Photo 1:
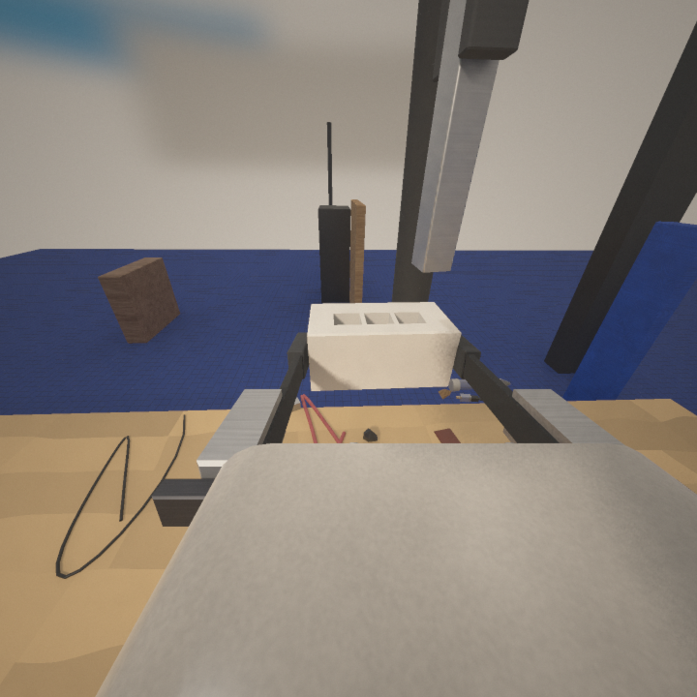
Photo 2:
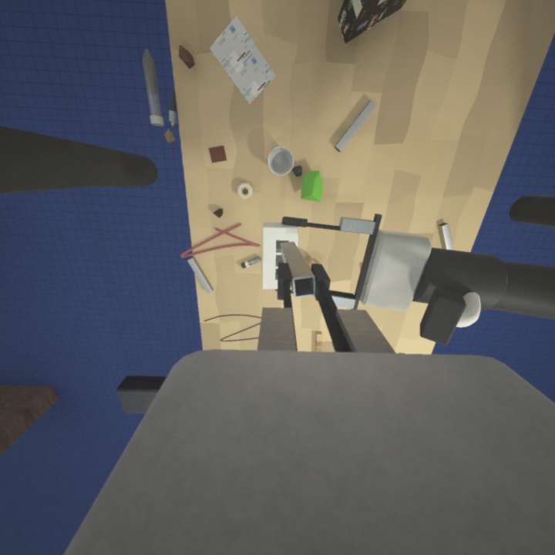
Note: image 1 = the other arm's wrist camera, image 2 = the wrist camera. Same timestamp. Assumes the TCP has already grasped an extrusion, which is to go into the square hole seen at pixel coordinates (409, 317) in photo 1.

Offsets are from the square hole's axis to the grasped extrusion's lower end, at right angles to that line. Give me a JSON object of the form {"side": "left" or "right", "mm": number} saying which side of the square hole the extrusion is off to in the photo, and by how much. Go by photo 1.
{"side": "right", "mm": 7.0}
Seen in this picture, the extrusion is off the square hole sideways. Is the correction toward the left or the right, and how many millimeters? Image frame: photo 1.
Toward the left, 7.0 mm
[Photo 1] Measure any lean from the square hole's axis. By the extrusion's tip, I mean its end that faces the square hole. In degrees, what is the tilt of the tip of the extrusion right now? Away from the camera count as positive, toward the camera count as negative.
+4°
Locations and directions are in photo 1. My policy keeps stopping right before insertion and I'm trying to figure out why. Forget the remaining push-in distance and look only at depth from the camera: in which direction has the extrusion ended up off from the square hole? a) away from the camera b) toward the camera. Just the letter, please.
b
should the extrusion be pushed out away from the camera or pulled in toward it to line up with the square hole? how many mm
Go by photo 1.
pushed out away from the camera, 3.3 mm
